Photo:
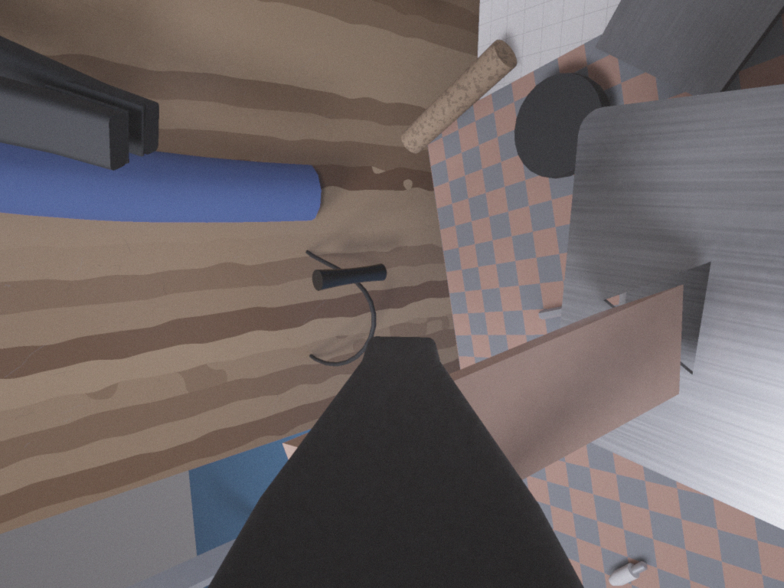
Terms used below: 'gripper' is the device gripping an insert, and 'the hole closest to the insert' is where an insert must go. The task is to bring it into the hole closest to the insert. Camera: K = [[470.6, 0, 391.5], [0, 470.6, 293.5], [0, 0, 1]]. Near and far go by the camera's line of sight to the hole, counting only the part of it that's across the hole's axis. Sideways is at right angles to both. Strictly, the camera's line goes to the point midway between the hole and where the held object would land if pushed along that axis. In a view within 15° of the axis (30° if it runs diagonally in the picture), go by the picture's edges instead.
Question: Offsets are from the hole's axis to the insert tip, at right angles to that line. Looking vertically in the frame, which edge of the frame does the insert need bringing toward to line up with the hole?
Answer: The top edge
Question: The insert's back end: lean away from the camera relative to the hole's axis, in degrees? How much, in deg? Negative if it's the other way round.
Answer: 17.1
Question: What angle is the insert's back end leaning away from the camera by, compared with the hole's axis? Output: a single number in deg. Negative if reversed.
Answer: 17.1
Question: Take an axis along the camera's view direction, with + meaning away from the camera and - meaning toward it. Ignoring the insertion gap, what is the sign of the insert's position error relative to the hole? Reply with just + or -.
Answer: +
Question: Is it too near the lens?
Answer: No
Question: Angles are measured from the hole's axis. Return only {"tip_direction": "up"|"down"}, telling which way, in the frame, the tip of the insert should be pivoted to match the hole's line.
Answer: {"tip_direction": "down"}
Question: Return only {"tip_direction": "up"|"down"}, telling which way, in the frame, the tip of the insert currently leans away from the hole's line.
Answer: {"tip_direction": "up"}
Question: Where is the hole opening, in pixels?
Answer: (665, 312)
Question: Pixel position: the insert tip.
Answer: (649, 331)
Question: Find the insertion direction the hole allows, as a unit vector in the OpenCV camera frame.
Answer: [0.79, -0.13, 0.60]
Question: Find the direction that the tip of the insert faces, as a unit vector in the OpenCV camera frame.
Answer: [0.89, -0.29, 0.37]
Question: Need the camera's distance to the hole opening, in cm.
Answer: 18.9 cm
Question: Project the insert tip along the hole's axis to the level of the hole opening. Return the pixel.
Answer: (663, 325)
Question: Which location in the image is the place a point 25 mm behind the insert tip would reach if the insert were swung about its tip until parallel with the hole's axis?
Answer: (611, 345)
